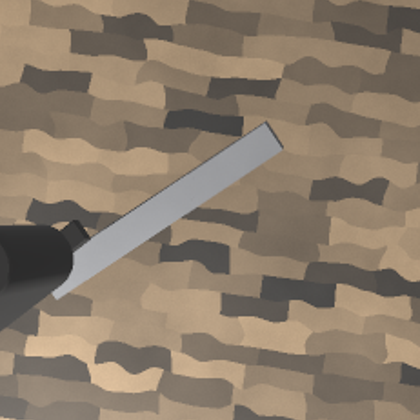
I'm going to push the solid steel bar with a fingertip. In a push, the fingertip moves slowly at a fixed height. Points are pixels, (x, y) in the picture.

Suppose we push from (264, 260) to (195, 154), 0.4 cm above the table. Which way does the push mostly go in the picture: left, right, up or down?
up

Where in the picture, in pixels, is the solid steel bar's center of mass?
(164, 207)

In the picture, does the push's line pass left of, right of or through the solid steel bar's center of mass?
Right of it

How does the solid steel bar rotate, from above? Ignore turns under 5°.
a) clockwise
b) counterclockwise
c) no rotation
b
